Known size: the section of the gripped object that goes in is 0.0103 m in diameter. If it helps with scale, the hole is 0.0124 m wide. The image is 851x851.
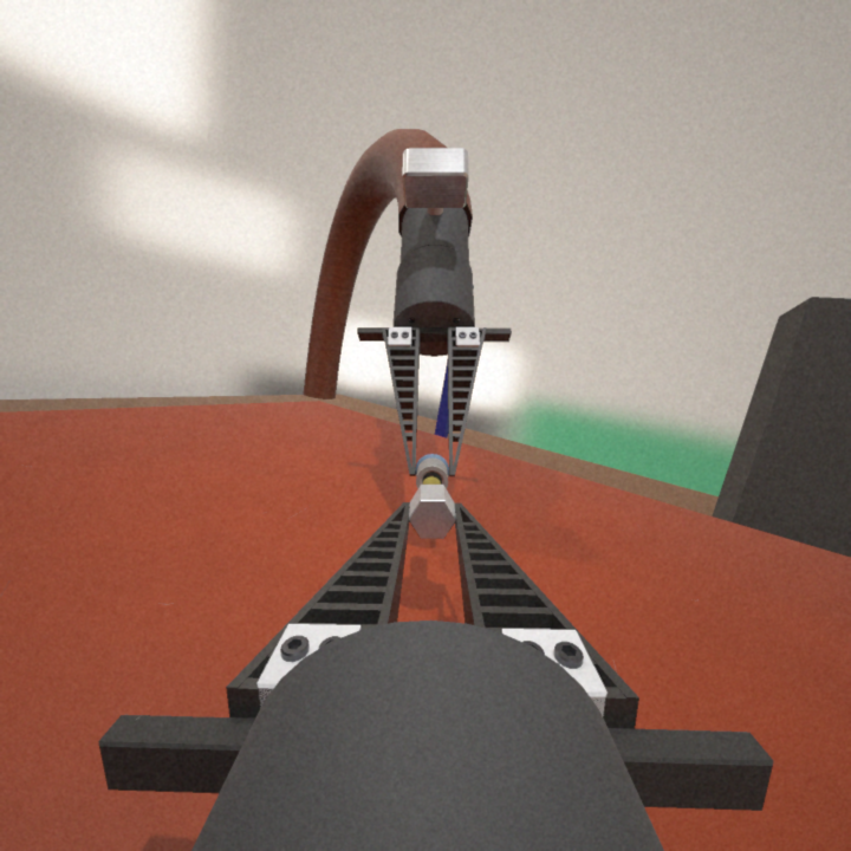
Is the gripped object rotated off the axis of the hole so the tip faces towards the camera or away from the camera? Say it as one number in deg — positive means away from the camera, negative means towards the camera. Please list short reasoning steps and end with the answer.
If it were straight, the gripped object would be seen about 20° from end-on
It's seen about 21° from end-on
Its rear end leans 21 - 20 = 1° away from the camera, so its tip points towards the camera
Answer: -1
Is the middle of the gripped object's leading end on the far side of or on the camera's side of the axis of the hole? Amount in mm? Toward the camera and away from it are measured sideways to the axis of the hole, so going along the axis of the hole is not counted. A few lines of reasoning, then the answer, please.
Tip at (431, 484), hole at (432, 481)
Gap along the axis ≈ 17.7 mm
Pushed straight in, it lands at (431, 474)
Its miss has a component of 7.4 px towards the camera
Scale that way ≈ 1.57 px/mm
Offset = 7.4 / 1.57 = 4.7 mm
Answer: camera's side, 4.7 mm
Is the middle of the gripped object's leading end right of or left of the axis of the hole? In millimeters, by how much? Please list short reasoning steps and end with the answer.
Tip at (431, 484), hole at (432, 481)
Gap along the axis ≈ 17.7 mm
Pushed straight in, it lands at (431, 474)
Its miss has a component of 0.5 px left
Scale that way ≈ 1.65 px/mm
Offset = 0.5 / 1.65 = 0.3 mm
Answer: left, 0.3 mm
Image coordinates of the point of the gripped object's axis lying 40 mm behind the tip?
(432, 516)
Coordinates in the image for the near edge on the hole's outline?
(432, 472)
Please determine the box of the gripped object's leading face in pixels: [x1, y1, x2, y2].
[425, 478, 438, 490]
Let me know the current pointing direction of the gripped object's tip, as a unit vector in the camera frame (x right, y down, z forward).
[0.01, -0.21, 0.98]
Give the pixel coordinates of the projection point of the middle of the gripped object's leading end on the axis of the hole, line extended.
(432, 492)
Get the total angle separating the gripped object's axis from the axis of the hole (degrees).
1 degree
